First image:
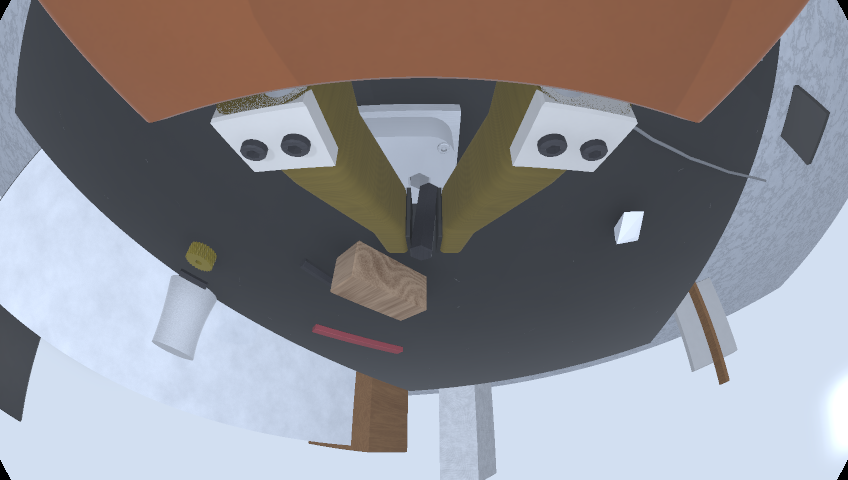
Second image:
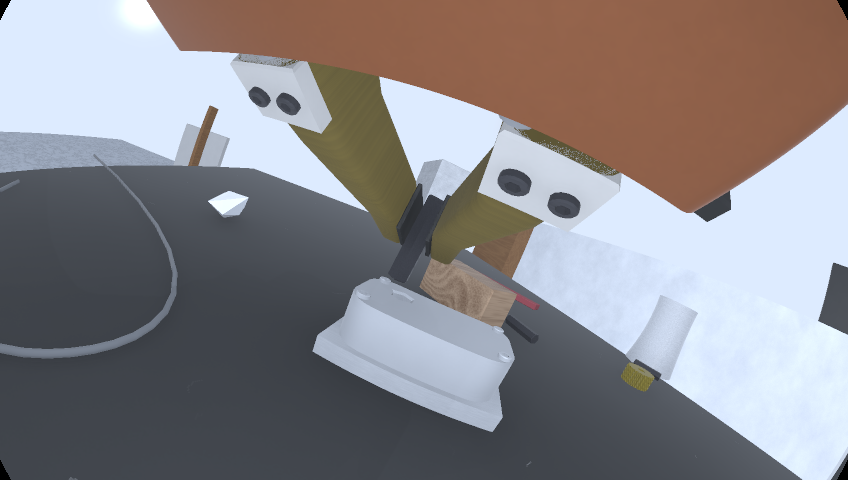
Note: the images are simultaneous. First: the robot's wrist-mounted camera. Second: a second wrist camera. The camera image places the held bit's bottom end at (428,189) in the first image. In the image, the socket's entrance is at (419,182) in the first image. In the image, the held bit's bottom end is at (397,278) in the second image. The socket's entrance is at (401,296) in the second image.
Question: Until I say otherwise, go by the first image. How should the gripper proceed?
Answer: Tilt the held bit's rear end 5° right, pivoting on its tip. Move the held bit 5 mm left and 2 mm farther from the camera. Then guide it straight in.
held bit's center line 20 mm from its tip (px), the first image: (425,220)
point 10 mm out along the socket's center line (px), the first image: (419,196)
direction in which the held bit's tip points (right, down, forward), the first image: [0.09, -0.77, 0.63]
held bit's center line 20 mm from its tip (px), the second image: (419,236)
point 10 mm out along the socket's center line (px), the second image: (410,275)
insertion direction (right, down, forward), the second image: [-0.38, 0.92, 0.11]
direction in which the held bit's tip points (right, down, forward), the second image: [-0.47, 0.88, 0.12]
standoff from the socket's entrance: 7 mm
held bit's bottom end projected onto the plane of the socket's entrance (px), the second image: (391,292)
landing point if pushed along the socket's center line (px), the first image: (428,180)
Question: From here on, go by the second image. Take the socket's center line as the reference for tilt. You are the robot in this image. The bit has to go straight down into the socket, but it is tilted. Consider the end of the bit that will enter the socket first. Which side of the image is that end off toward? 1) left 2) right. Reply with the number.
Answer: 1
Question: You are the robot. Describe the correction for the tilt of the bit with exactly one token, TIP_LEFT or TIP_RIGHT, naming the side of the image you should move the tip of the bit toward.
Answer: TIP_RIGHT
